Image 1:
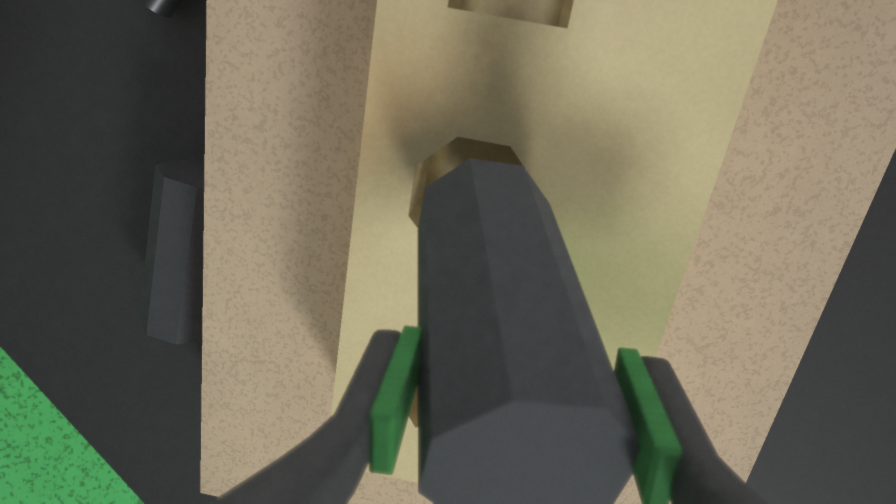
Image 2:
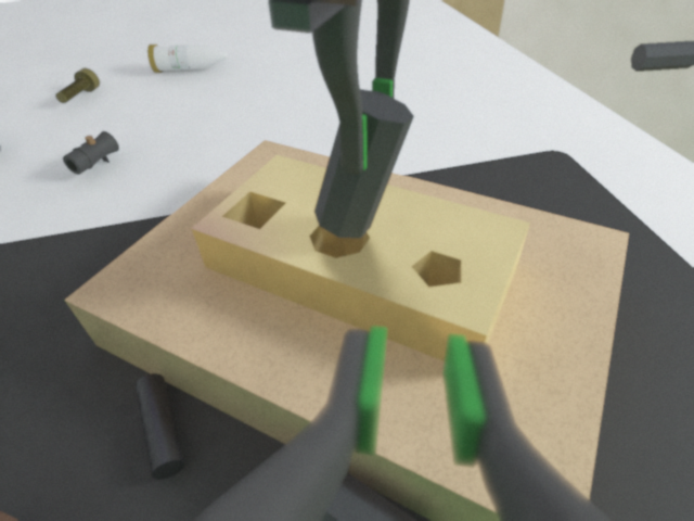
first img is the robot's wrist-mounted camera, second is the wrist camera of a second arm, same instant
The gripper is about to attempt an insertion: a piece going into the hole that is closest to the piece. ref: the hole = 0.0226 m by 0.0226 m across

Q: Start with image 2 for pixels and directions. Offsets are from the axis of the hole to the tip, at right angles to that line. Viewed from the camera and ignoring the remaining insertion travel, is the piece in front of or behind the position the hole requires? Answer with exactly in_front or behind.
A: behind

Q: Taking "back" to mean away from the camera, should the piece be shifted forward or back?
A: forward

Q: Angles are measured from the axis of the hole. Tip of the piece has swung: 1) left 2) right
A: 1

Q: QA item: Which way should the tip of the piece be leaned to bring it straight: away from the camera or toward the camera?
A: The tip should be leaned 2° away from the camera.

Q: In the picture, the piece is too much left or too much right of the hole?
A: Too much right

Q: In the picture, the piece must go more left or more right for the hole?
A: More left

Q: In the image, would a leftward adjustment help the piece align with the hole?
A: Yes
